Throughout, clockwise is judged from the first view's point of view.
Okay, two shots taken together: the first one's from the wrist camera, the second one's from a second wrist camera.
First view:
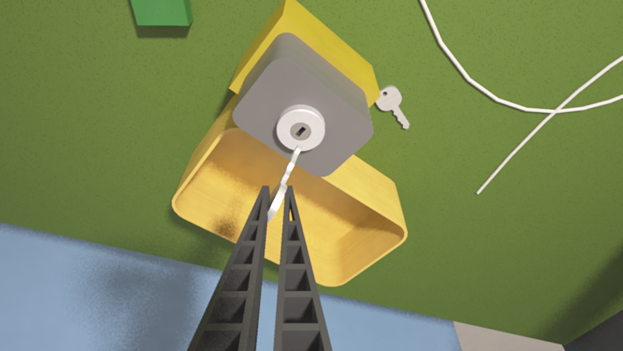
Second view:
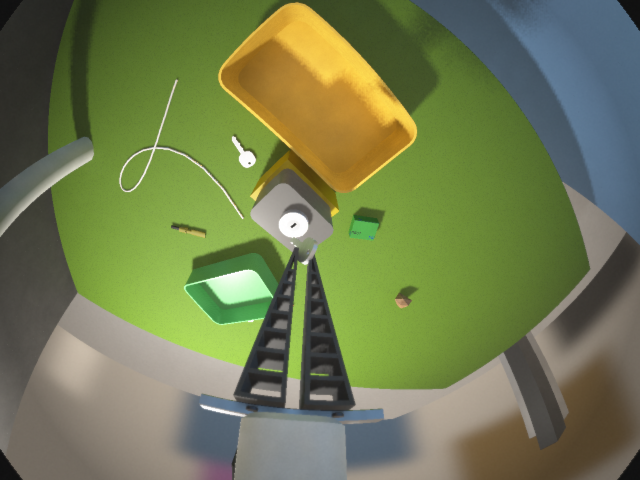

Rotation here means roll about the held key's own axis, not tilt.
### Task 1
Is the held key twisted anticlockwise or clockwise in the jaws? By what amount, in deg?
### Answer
23° clockwise
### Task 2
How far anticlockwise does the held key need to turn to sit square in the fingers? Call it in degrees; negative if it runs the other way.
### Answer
23
